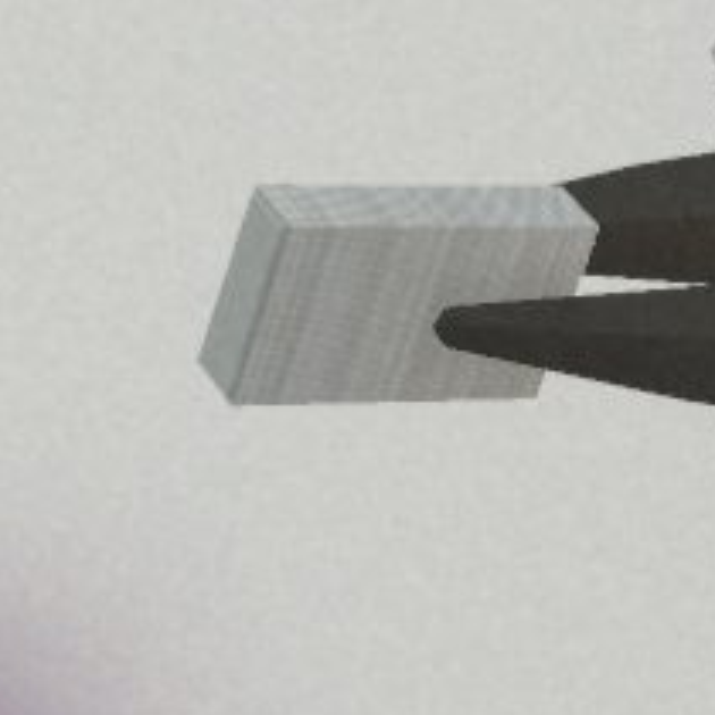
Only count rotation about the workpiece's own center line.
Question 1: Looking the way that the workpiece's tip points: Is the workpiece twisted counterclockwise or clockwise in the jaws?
Clockwise
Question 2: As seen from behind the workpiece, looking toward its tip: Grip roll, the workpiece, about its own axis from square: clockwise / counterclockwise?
Clockwise
